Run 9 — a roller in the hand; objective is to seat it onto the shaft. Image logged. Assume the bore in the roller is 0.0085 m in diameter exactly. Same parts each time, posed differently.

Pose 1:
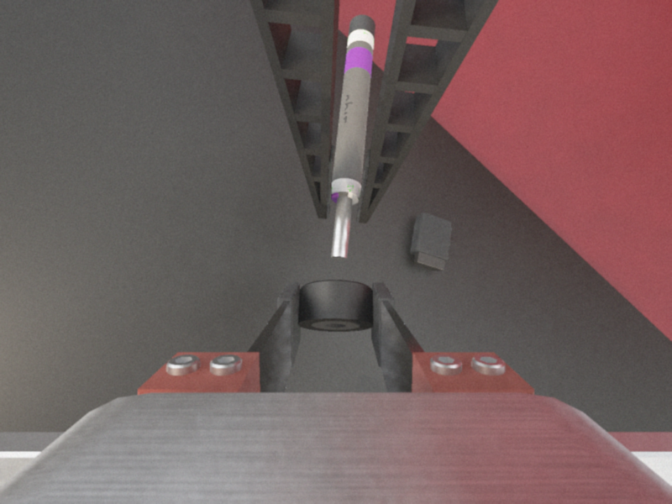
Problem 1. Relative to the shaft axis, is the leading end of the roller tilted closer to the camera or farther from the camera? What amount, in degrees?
farther, 4 degrees
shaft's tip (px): (338,258)

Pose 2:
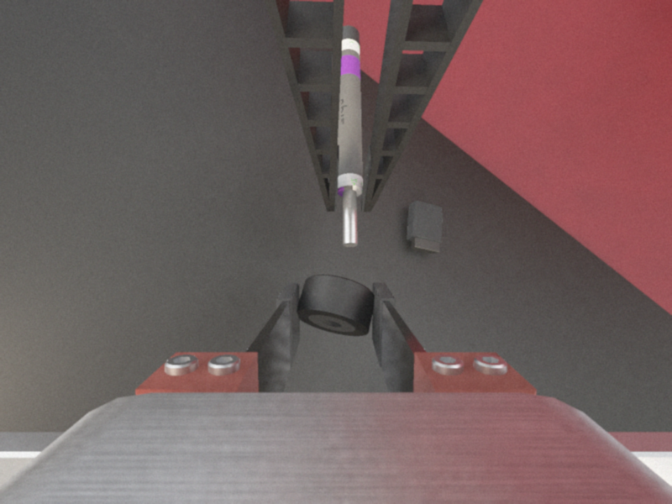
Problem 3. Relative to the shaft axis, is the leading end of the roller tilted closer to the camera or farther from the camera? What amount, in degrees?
farther, 9 degrees
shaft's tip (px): (350,244)

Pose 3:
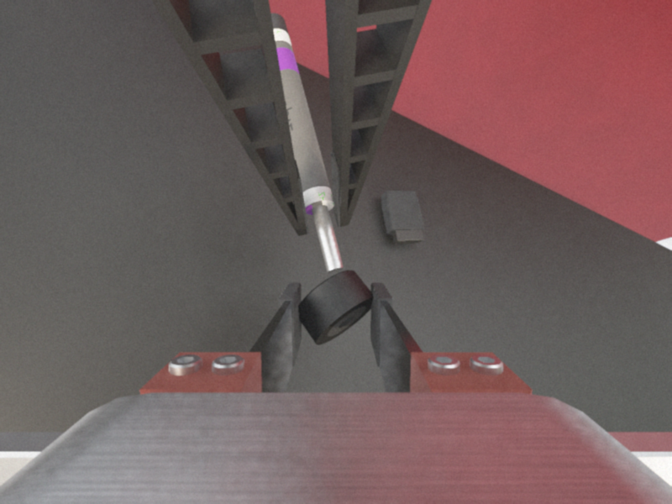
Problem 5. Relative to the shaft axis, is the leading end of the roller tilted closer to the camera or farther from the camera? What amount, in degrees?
farther, 8 degrees
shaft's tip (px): (335,270)

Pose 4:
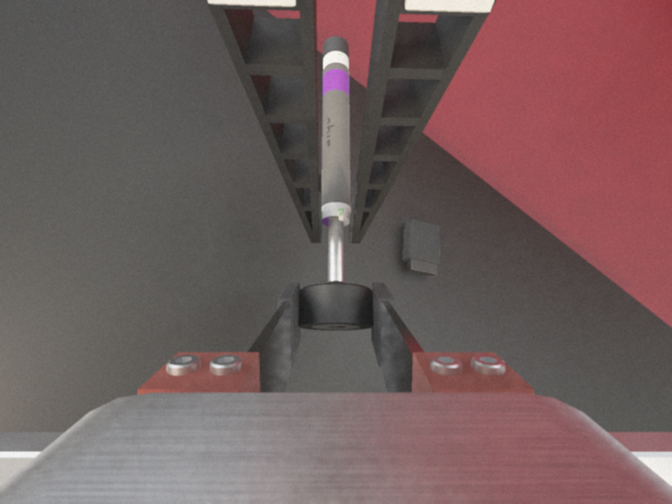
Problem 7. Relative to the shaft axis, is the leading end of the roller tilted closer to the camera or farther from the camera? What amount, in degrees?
0 degrees
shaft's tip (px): (336,282)

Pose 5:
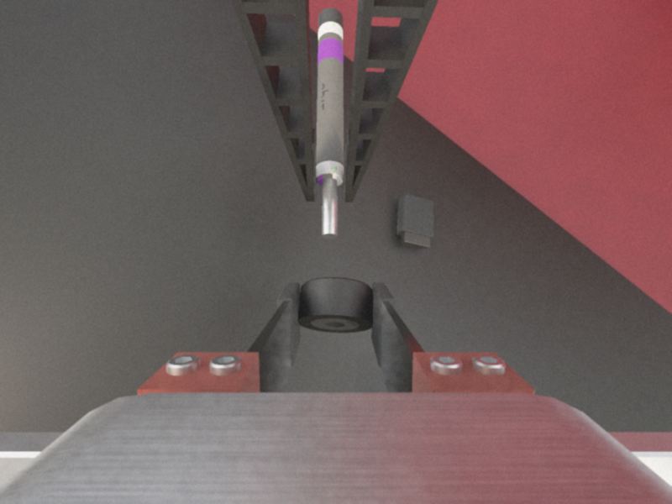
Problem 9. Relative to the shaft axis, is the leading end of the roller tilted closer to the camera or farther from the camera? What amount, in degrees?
farther, 7 degrees
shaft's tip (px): (329,235)

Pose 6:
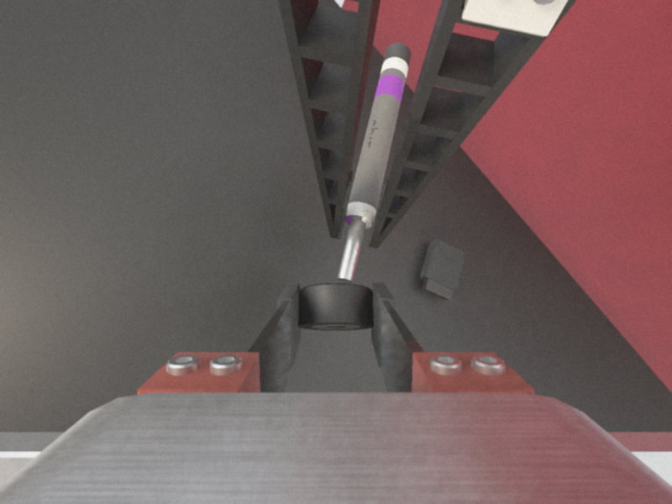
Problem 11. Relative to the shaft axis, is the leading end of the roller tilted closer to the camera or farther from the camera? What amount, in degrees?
0 degrees
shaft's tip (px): (344,280)

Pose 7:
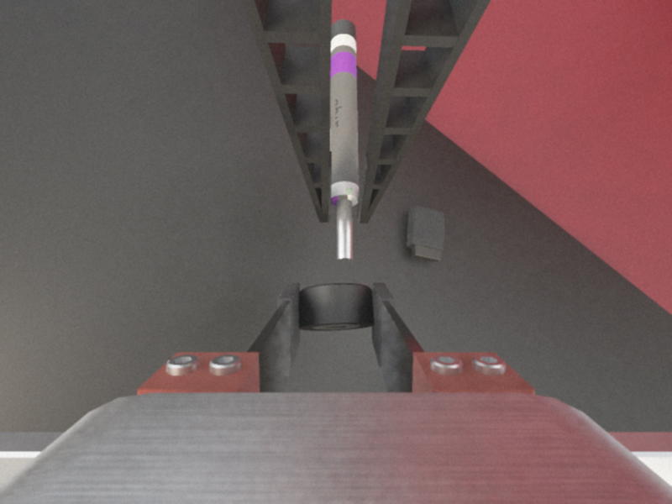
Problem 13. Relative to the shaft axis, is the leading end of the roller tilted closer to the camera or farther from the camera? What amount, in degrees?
0 degrees
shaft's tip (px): (344,260)

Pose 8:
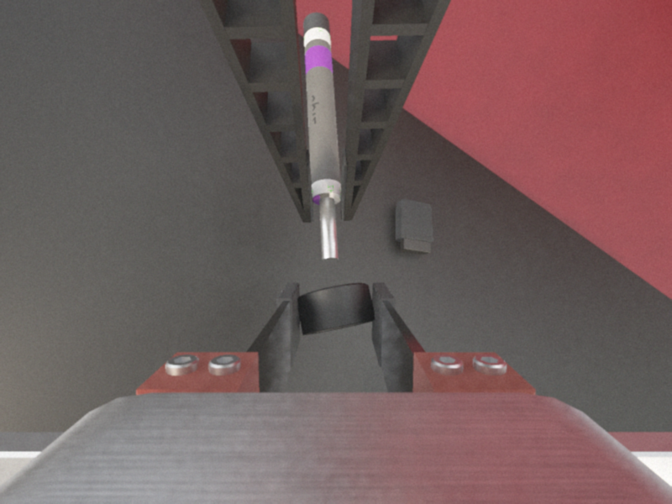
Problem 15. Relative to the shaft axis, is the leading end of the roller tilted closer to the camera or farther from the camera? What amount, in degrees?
closer, 2 degrees
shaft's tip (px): (330,259)
